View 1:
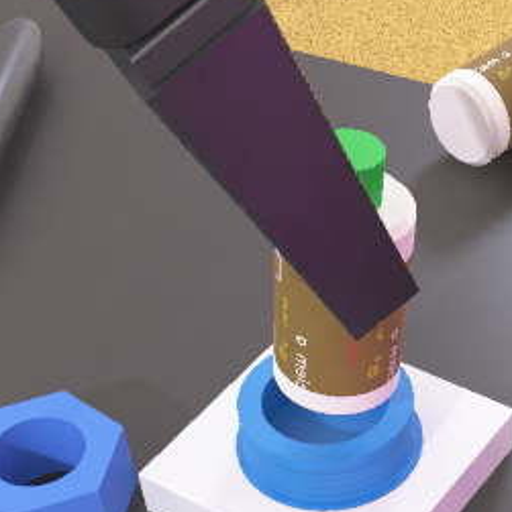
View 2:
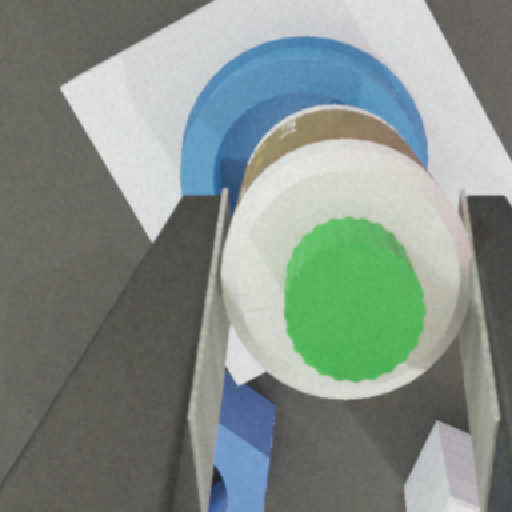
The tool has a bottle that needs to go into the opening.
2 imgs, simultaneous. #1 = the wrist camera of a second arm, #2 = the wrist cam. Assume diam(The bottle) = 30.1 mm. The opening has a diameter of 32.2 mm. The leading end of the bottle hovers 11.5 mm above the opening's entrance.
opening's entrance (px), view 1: [325, 398]
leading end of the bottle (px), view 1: [336, 376]
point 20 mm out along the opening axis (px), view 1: [319, 337]
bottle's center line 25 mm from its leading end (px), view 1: [341, 294]
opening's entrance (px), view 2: [301, 179]
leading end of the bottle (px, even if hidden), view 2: [332, 192]
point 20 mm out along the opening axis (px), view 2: [296, 214]
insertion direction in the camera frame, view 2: [0.00, -0.13, 0.99]
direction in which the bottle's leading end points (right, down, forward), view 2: [-0.05, -0.04, 1.00]
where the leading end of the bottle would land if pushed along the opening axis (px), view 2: [333, 173]
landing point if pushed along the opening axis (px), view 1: [339, 410]
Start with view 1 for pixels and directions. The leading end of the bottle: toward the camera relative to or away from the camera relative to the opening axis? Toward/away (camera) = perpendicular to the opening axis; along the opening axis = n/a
toward
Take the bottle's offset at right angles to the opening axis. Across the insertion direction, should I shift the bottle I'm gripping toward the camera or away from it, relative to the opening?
I should shift it away from the camera.
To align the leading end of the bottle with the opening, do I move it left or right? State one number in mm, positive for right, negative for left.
-3.2
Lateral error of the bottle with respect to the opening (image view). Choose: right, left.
Right
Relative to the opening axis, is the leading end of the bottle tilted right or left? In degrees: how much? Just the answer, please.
left, 6°
